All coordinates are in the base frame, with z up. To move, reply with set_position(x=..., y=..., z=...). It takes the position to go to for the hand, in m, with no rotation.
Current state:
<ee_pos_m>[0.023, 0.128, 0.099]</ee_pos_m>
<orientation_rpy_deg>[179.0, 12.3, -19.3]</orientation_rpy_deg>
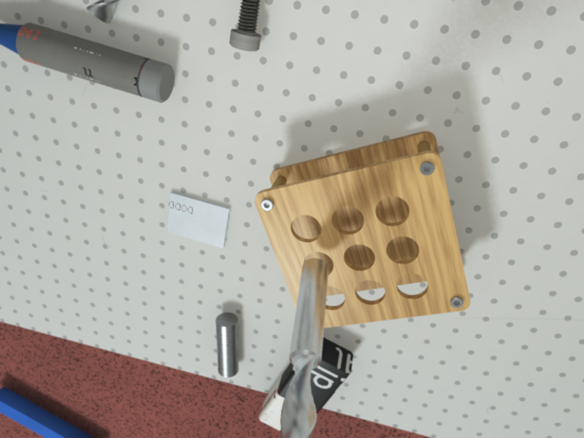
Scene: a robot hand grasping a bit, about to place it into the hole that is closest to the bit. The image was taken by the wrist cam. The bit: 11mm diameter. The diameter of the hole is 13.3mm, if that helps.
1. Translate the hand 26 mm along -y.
set_position(x=0.023, y=0.102, z=0.099)

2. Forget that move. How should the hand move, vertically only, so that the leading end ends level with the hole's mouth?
set_position(x=0.023, y=0.128, z=0.089)

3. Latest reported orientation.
[179.0, 12.3, -19.3]
